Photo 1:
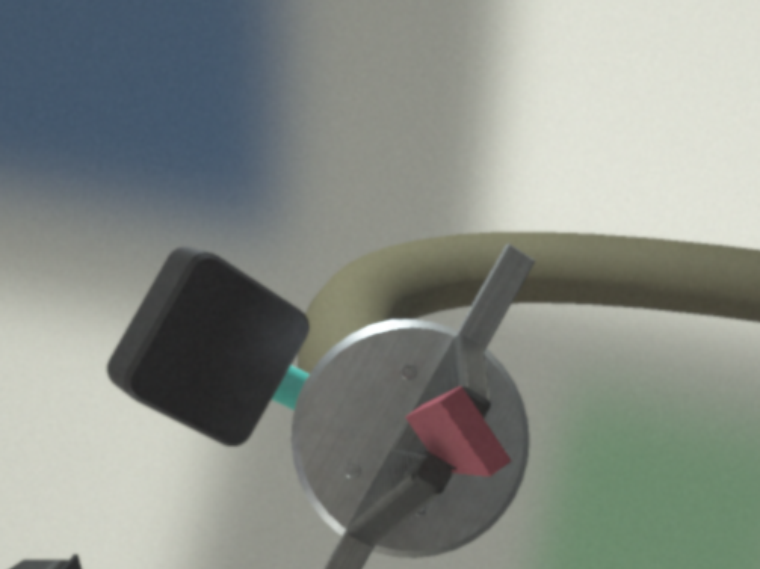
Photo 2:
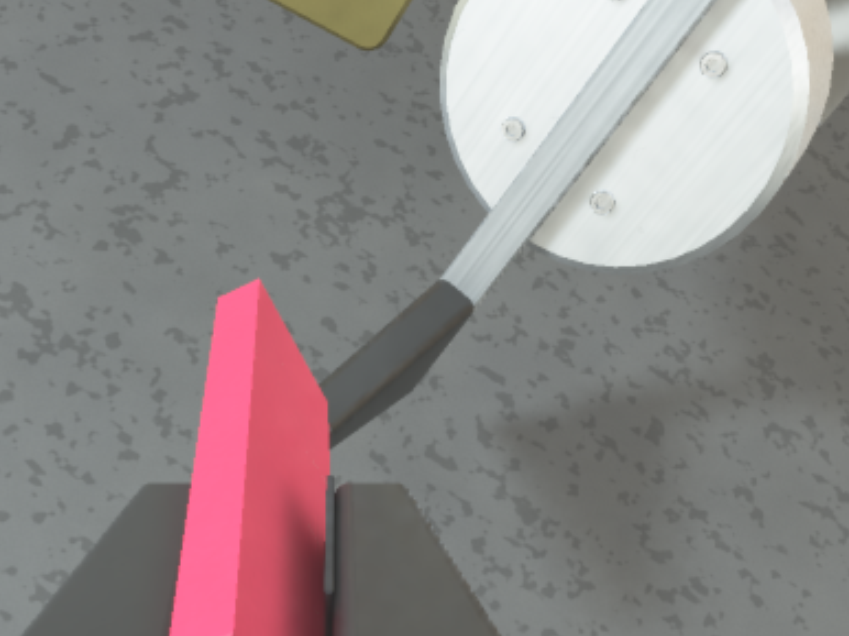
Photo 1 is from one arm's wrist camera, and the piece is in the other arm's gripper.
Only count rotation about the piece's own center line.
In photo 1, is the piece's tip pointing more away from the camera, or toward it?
toward
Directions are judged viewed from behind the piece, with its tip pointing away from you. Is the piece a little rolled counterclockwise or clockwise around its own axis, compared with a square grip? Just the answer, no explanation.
counterclockwise
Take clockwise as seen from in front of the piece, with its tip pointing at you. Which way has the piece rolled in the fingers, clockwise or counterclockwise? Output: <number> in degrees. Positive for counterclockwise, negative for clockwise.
-26
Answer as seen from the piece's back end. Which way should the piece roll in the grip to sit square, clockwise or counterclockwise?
clockwise
